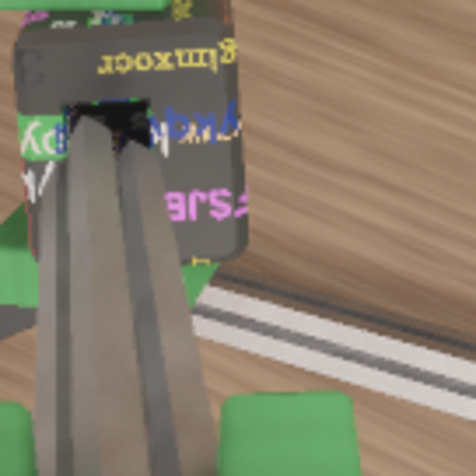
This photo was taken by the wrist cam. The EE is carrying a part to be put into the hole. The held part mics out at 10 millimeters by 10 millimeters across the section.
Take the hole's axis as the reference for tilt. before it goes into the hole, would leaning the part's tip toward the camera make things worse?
no
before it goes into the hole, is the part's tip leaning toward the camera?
no
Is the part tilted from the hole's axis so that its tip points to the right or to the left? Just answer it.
left
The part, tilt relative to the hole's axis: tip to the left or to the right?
left
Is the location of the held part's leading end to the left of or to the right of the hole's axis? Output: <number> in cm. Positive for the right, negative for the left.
-0.06
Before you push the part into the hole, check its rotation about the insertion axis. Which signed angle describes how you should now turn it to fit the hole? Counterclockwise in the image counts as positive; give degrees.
+33.4°
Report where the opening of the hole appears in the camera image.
[108, 143]
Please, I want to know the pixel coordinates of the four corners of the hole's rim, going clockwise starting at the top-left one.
[62, 105], [147, 99], [154, 181], [69, 186]
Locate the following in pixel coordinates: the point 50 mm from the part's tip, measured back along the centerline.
[114, 343]
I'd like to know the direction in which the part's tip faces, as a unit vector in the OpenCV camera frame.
[-0.07, -0.14, 0.99]
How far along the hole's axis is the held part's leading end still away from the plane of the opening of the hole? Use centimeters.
0.98 cm
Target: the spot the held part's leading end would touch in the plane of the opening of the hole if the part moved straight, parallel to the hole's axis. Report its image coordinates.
[104, 142]
